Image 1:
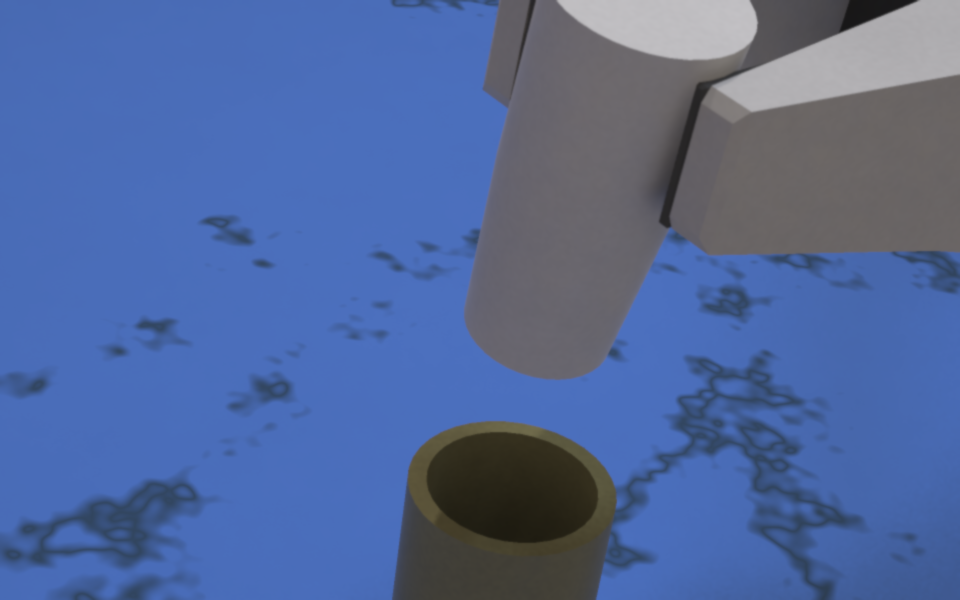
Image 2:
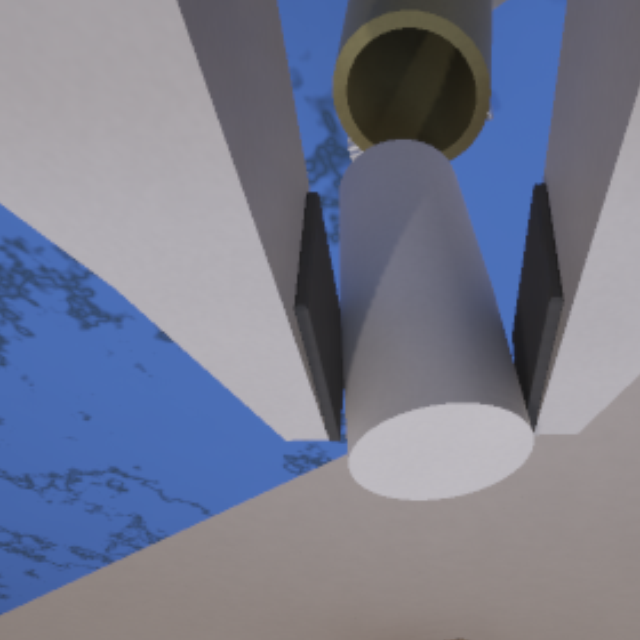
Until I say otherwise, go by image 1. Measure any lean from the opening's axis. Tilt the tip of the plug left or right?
Right
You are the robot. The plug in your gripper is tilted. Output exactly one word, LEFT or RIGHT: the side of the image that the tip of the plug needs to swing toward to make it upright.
RIGHT
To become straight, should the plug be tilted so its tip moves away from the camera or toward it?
It should be tilted so its tip moves toward the camera.
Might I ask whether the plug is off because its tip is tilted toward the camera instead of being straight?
No
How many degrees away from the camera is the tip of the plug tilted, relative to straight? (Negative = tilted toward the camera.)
8°
